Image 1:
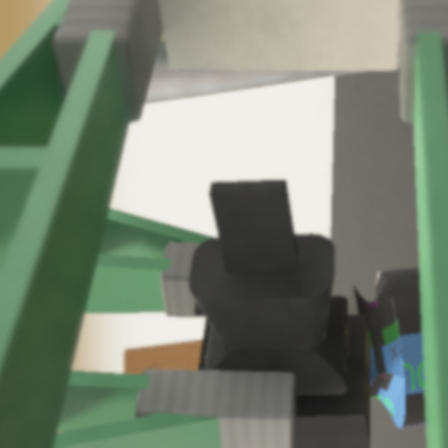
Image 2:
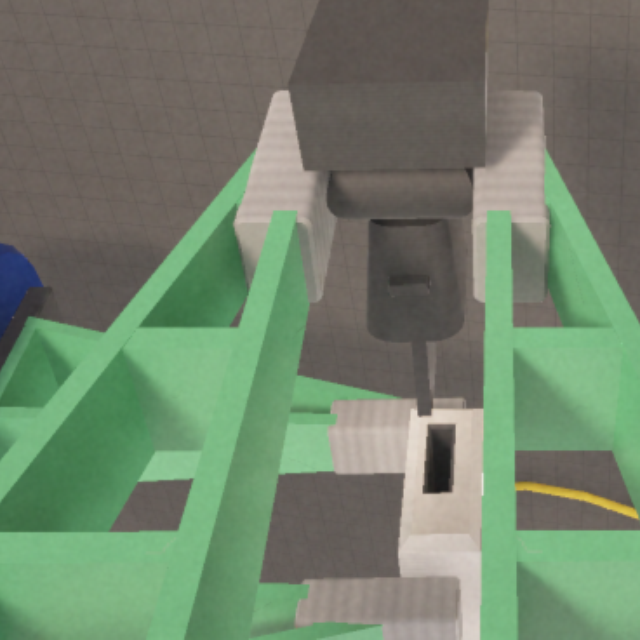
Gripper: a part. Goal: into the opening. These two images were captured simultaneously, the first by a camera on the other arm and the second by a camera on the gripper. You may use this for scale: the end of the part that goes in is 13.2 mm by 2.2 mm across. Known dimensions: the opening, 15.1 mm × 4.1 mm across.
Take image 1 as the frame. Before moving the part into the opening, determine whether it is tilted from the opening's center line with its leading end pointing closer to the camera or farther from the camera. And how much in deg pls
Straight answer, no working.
1.2° farther

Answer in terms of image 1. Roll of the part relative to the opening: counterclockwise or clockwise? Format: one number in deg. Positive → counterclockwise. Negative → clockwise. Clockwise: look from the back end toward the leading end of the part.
0.0

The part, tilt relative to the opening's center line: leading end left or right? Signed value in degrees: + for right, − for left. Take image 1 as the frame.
-3.1

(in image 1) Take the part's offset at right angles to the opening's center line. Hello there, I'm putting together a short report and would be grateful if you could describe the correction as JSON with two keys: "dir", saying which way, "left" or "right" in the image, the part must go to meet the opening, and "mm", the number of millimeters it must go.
{"dir": "right", "mm": 11}

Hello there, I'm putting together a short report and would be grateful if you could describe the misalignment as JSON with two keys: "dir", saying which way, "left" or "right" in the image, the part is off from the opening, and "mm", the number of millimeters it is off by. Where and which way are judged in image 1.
{"dir": "left", "mm": 11}
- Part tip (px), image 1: [247, 184]
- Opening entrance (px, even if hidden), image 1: [303, 51]
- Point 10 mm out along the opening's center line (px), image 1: [306, 98]
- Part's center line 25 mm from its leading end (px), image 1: [264, 277]
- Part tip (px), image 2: [427, 389]
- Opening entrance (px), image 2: [439, 457]
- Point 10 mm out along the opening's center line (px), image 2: [437, 421]
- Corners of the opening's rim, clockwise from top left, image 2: [431, 426], [452, 426], [449, 490], [426, 490]
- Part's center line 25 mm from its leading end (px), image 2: [417, 267]
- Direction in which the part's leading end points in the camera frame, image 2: [0.02, 0.85, 0.53]
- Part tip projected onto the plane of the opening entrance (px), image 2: [435, 504]
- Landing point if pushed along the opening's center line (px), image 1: [233, 52]

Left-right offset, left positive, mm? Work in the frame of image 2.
1 mm

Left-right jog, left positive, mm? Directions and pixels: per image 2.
-1 mm
